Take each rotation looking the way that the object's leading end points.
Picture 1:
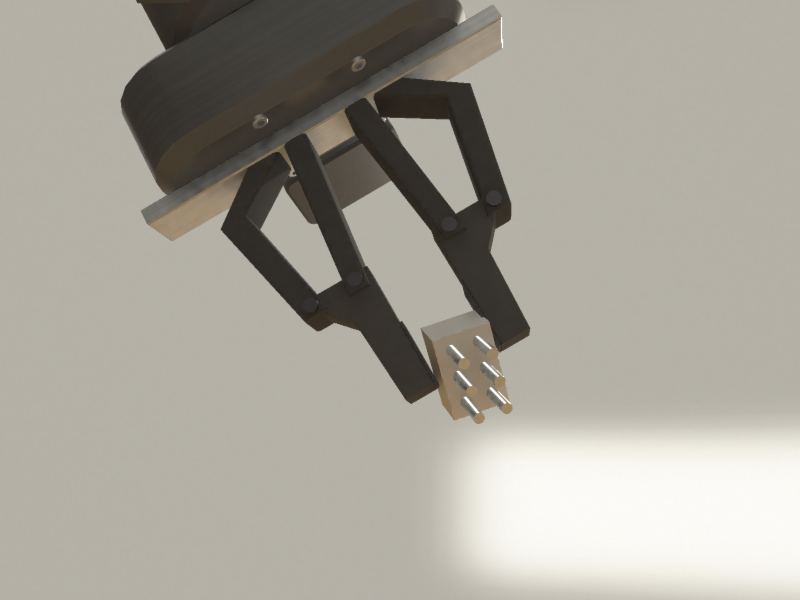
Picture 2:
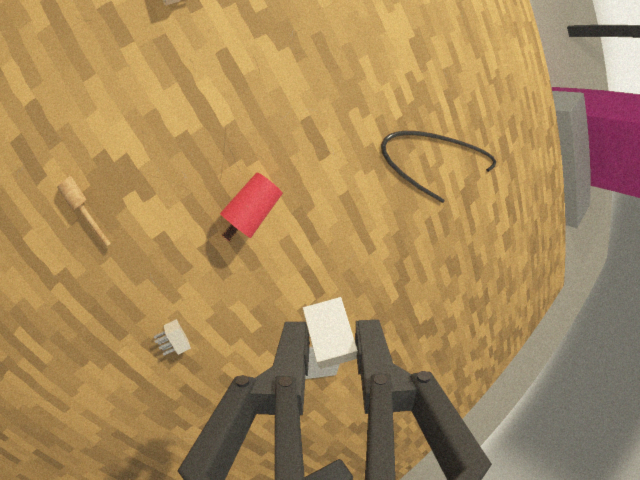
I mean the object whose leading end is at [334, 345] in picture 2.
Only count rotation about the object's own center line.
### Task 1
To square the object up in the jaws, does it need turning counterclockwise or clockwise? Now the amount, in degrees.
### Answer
Clockwise, 14°

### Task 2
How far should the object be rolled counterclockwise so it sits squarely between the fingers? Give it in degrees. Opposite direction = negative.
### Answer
-14
